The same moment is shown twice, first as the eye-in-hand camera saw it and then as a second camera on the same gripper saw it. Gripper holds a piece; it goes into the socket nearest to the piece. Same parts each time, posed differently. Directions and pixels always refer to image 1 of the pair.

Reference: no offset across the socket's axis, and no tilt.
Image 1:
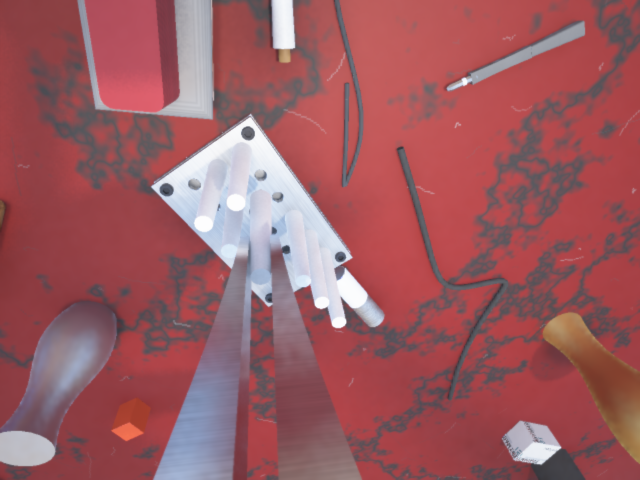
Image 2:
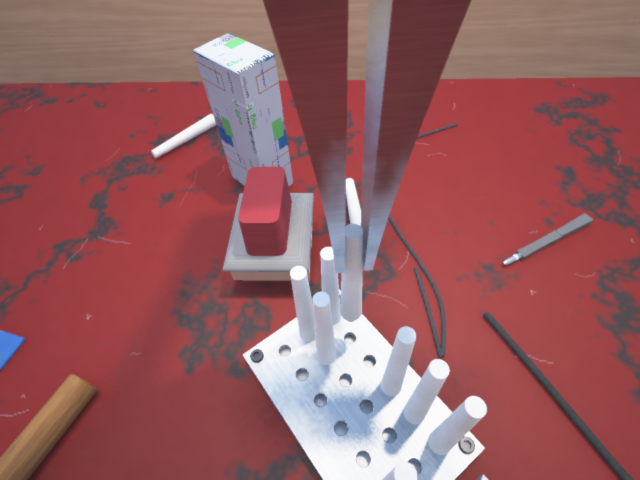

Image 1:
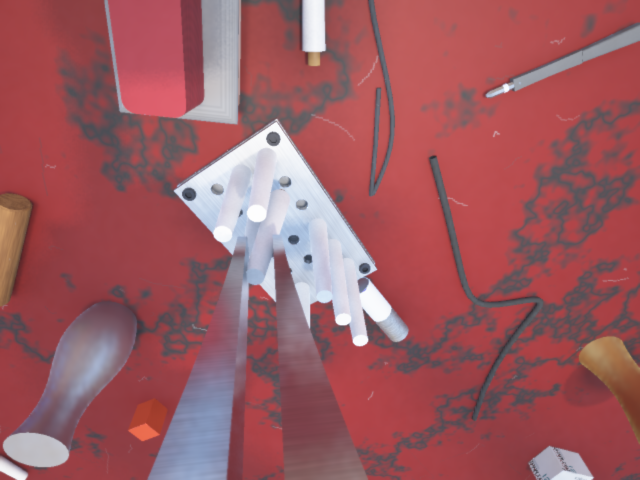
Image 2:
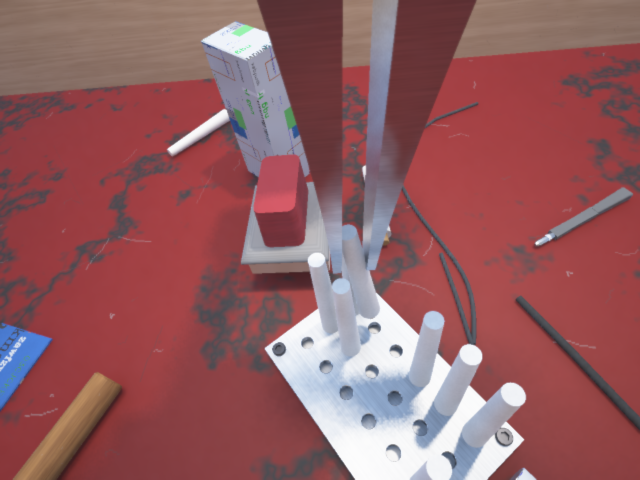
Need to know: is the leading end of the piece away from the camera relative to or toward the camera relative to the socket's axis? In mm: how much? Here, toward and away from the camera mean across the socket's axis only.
toward, 0.2 mm
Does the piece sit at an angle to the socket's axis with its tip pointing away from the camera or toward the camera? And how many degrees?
toward, 1 degree

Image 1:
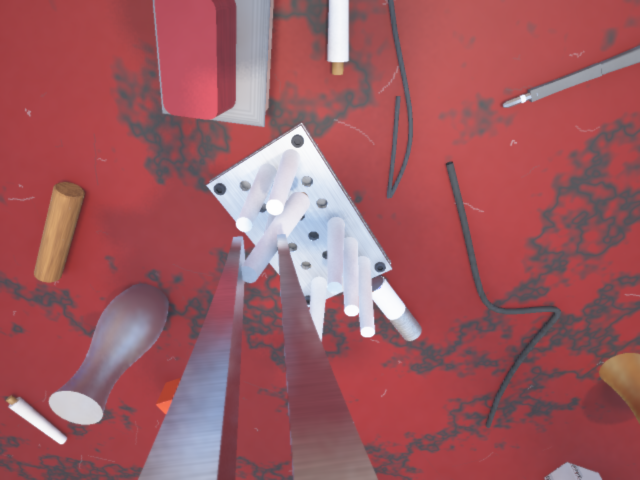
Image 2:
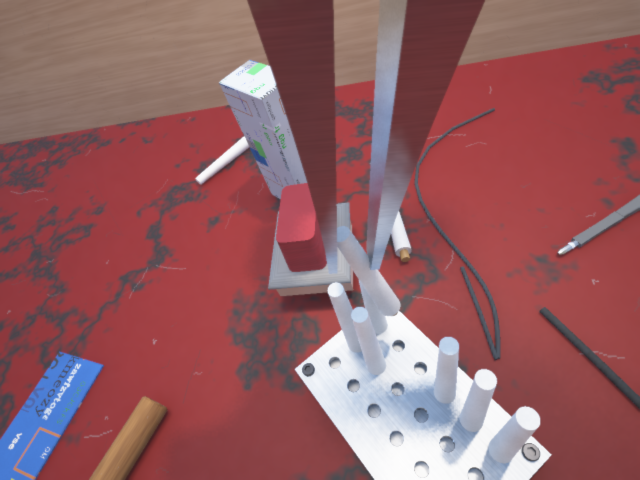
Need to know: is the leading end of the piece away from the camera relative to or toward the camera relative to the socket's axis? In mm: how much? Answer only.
toward, 4.7 mm

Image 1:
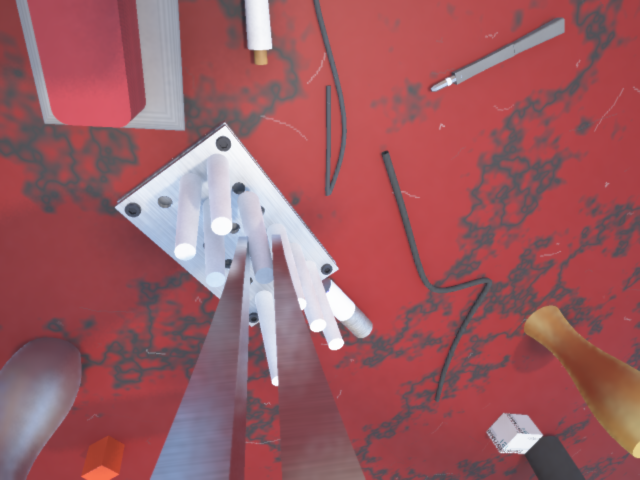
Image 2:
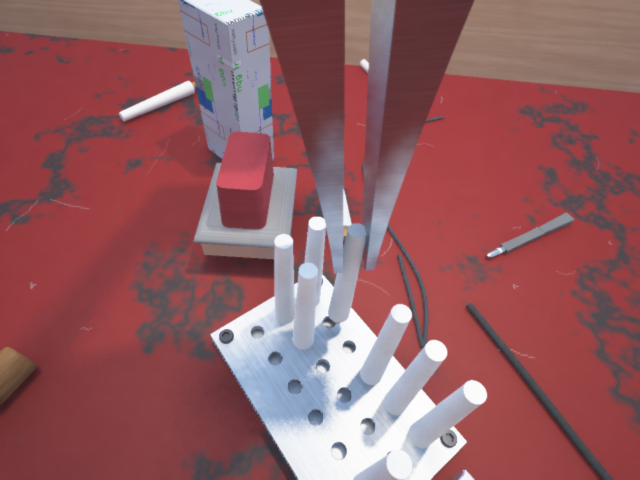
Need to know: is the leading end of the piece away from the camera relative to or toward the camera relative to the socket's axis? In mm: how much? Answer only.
away, 1.7 mm
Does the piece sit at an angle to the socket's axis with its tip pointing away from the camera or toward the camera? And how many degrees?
away, 1 degree

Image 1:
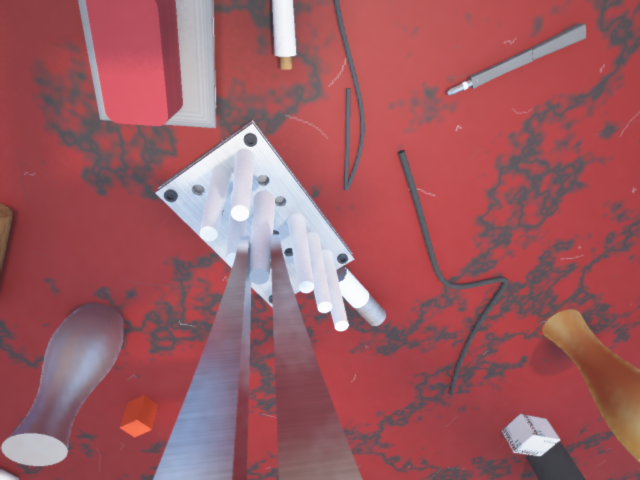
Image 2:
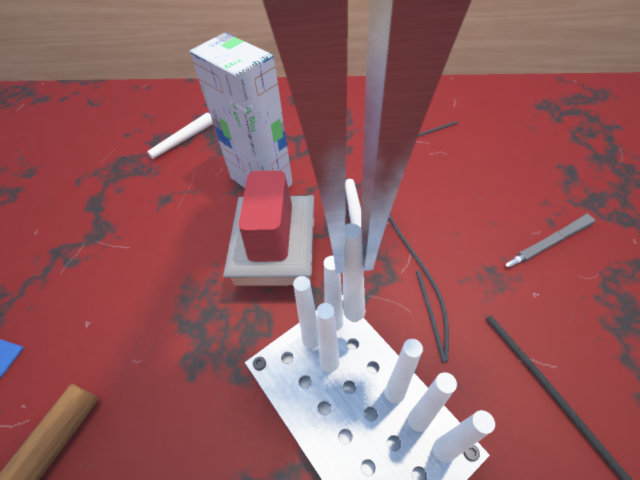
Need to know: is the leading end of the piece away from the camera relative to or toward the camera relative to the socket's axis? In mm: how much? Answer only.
toward, 3.3 mm
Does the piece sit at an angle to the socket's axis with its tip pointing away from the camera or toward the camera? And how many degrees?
away, 2 degrees
